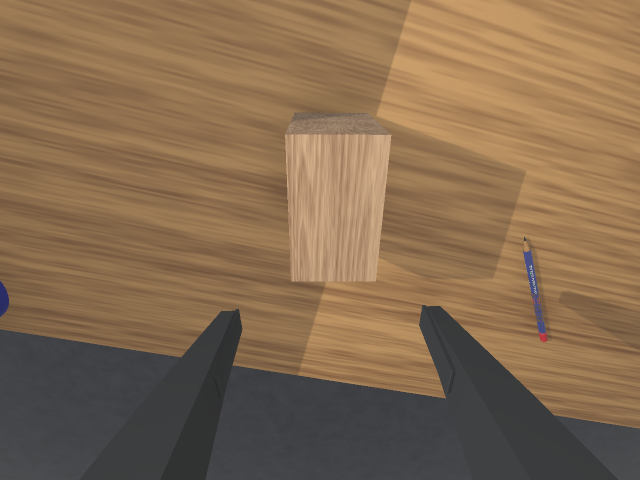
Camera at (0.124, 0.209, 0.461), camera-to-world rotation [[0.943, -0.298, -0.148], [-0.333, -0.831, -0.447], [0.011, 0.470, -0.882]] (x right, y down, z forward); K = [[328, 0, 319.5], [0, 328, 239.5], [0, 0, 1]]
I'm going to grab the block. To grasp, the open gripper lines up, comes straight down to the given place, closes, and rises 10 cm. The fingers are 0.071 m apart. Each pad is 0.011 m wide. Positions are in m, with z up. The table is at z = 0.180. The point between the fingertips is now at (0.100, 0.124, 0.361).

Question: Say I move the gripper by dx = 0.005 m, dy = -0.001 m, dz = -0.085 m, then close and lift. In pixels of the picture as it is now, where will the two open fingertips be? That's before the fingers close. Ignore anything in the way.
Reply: (275, 225) and (389, 222)

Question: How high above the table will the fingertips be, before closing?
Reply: 0.096 m

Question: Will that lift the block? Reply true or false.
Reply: false

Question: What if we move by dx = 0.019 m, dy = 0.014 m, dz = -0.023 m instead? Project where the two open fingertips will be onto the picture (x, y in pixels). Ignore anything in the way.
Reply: (277, 248) and (442, 245)

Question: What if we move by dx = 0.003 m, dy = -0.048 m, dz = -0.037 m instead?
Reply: (297, 335) and (424, 332)

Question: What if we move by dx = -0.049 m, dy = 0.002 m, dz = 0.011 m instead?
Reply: (118, 369) and (303, 365)

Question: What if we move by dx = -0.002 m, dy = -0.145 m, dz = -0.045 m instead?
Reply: (340, 423) and (439, 421)

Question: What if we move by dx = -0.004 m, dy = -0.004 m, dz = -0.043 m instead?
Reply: (253, 270) and (390, 267)

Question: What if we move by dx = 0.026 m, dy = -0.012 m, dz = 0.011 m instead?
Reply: (311, 345) and (503, 341)

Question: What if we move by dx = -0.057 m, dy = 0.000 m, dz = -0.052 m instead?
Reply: (166, 283) and (293, 280)

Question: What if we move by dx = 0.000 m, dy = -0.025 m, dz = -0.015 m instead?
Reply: (271, 335) and (421, 332)
